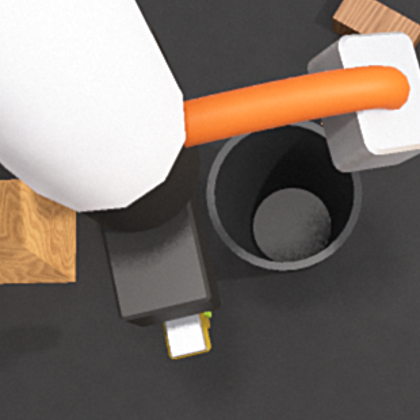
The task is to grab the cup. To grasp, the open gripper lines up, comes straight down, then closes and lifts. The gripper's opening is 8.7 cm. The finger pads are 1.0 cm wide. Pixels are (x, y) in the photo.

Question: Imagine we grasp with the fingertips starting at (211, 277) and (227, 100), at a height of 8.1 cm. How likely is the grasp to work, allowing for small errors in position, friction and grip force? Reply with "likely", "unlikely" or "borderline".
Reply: unlikely
